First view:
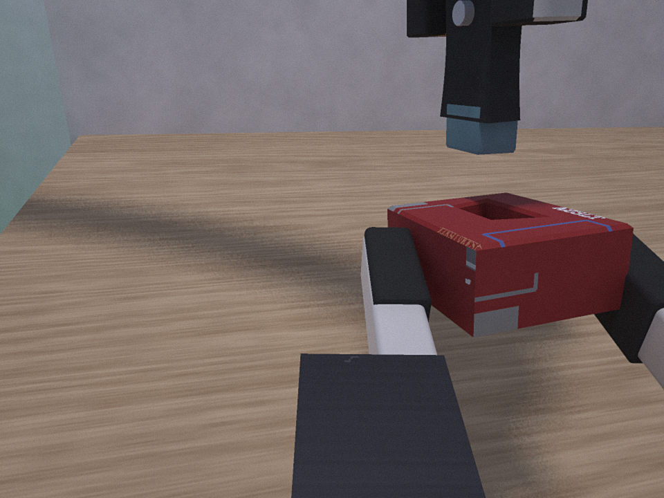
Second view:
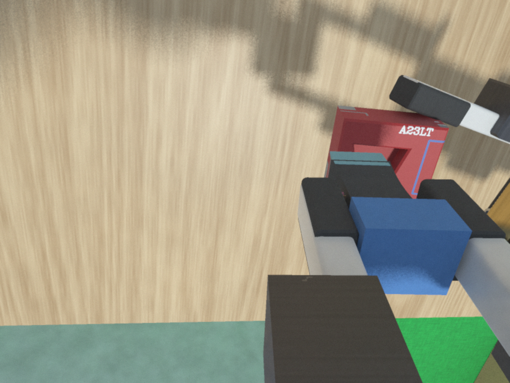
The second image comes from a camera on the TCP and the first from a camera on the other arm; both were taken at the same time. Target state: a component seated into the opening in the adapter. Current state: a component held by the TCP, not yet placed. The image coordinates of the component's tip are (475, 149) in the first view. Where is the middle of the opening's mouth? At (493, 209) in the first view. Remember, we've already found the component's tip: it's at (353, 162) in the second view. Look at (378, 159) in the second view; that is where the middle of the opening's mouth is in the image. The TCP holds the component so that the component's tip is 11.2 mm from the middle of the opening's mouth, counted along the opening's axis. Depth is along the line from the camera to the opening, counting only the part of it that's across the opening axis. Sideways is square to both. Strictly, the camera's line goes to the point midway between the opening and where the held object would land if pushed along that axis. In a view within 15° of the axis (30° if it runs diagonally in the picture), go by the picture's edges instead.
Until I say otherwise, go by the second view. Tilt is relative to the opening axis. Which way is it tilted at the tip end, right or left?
left
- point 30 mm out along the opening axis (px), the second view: (402, 201)
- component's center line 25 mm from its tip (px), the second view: (374, 201)
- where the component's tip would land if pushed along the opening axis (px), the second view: (347, 149)
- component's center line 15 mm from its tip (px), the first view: (479, 78)
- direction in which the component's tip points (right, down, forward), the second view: [-0.02, -0.50, 0.86]
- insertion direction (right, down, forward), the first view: [0.05, 0.96, 0.28]
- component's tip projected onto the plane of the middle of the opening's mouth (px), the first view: (474, 198)

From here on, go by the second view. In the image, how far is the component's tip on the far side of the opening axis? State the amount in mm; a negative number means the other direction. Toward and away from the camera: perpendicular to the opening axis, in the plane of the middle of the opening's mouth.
-9.4

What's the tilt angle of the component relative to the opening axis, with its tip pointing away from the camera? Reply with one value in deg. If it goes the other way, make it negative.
-2.8

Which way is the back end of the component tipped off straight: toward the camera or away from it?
The back end is tipped away from the camera.
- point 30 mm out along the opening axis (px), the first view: (499, 55)

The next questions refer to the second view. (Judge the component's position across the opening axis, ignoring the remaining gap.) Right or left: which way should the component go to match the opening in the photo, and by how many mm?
Right, 7.9 mm

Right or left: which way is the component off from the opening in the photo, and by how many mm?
Left, 7.9 mm
